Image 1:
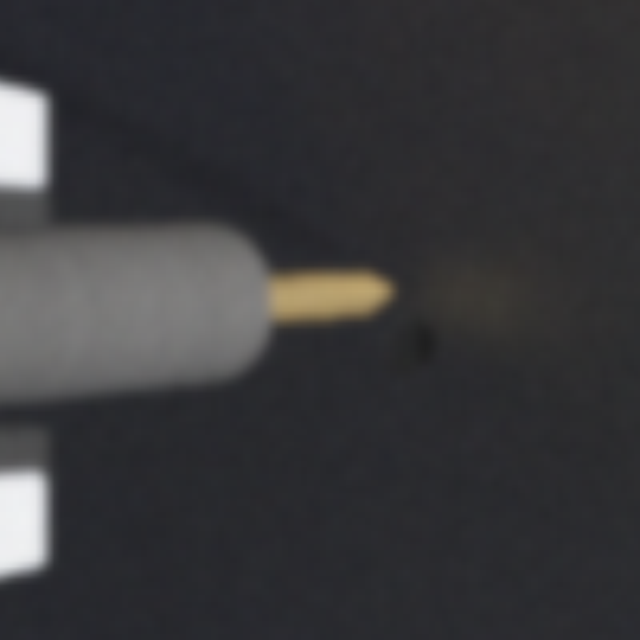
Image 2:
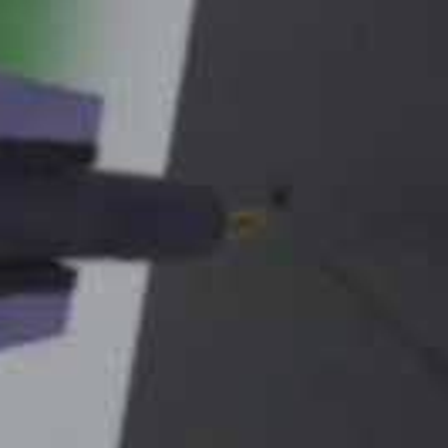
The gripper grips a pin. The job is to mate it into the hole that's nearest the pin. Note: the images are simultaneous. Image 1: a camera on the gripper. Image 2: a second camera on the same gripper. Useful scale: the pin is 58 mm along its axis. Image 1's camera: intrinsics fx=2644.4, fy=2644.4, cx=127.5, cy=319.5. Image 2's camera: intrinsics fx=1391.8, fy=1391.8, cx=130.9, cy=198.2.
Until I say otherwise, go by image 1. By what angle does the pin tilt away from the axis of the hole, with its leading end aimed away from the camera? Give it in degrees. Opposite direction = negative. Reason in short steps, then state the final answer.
Leading end at [389, 291]
30 mm back along its center line: [61, 312]
If it were straight, that would be at [79, 282]
The difference has a component of 18.6 px away from the camera
At about 18.6 px/mm, that's 18.6 / 18.6 = 1.0 mm
Its rear end leans asin(1.0 / 30) = 2° that way, so its leading end points toward the camera
Answer: -2
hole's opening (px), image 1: [407, 344]
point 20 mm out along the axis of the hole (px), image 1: [218, 345]
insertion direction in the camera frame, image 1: [0.54, 0.00, 0.84]
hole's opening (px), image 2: [284, 197]
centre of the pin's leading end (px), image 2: [273, 225]
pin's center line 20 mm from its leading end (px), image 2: [180, 219]
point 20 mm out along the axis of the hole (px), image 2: [185, 196]
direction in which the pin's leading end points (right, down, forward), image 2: [0.51, 0.04, 0.86]
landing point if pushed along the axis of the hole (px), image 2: [281, 225]
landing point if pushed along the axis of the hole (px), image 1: [403, 291]
